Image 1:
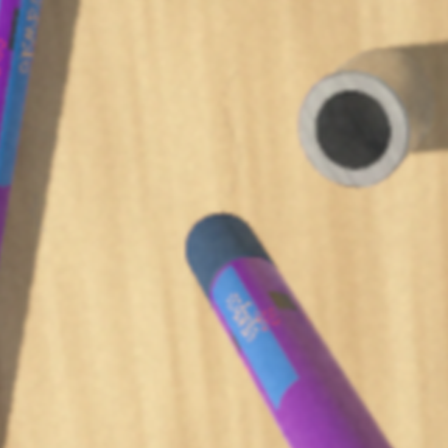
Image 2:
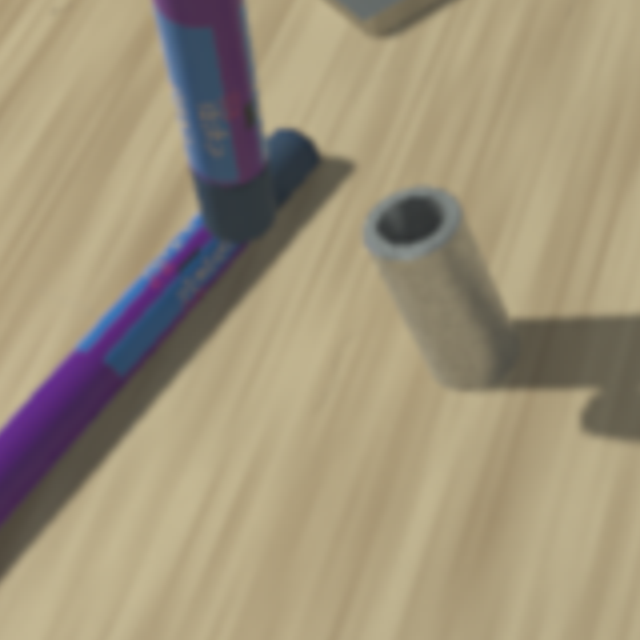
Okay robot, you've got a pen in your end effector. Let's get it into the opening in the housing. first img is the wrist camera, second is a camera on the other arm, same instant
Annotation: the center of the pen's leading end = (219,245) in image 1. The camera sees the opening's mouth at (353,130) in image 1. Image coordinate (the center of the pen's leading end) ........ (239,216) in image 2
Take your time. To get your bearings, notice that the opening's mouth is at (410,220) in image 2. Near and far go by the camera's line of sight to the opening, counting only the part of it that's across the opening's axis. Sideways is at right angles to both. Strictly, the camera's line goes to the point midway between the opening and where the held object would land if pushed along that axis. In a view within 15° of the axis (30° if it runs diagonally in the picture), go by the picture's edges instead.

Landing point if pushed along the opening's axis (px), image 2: (277,280)
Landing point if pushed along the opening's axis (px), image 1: (238,228)
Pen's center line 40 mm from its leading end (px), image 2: (203,23)
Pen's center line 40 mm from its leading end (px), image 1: (306,391)
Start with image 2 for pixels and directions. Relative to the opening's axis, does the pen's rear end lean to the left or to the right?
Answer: Right
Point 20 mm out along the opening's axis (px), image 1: (327,154)
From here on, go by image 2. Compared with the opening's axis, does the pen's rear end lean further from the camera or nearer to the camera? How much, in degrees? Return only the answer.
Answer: Nearer, 22°
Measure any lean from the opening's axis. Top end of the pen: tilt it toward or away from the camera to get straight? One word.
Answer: away
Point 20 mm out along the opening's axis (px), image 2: (355,104)
